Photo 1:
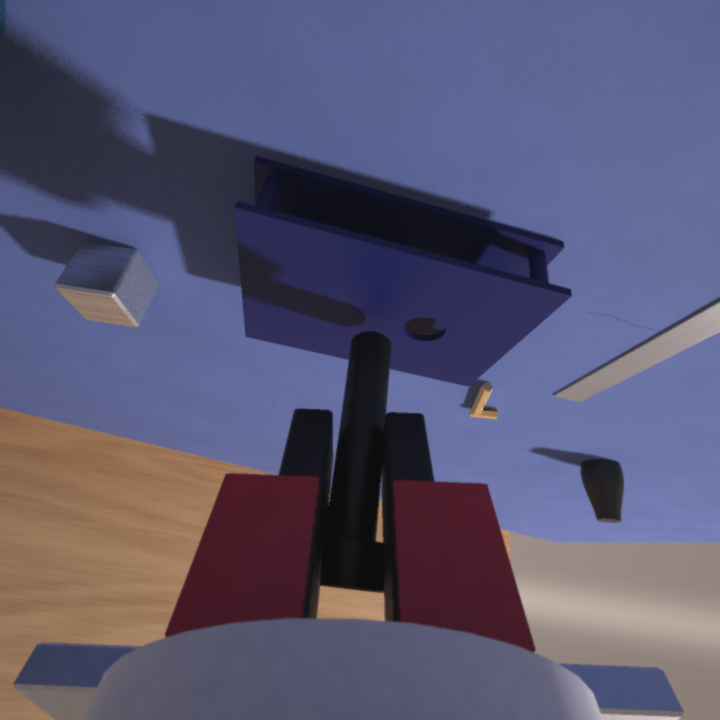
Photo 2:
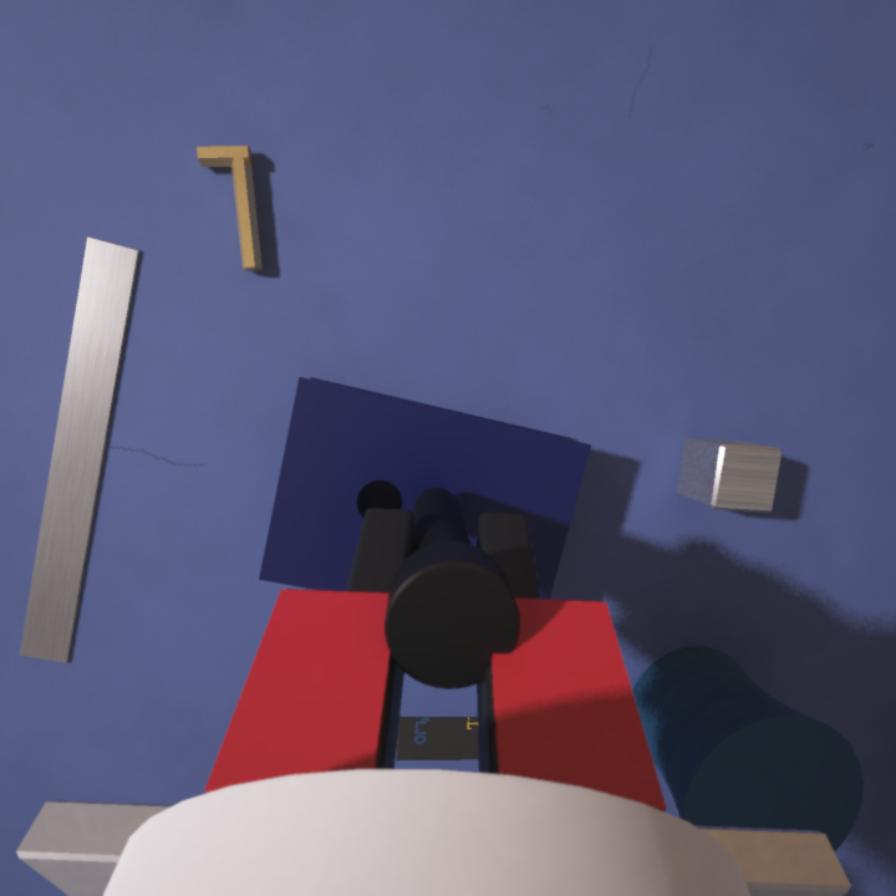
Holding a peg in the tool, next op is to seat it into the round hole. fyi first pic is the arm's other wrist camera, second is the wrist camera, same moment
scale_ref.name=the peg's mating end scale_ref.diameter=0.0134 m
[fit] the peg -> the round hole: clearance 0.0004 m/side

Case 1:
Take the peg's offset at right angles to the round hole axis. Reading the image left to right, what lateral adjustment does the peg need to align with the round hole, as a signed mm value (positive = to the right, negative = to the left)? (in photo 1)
+17.2 mm
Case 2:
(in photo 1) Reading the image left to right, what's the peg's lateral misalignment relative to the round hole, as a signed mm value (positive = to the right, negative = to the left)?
-17.2 mm
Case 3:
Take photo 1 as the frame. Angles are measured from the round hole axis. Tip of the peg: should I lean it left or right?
Right.
